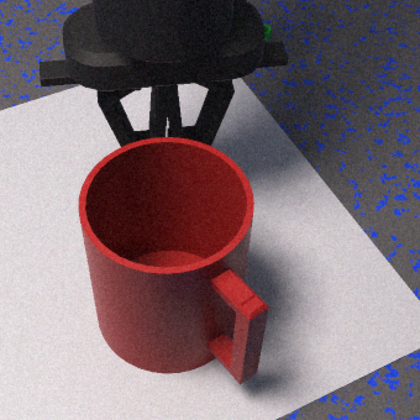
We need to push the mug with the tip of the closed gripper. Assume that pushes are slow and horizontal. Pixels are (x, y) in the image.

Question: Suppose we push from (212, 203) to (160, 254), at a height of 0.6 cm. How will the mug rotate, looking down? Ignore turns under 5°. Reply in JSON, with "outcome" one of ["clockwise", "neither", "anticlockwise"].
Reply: {"outcome": "anticlockwise"}
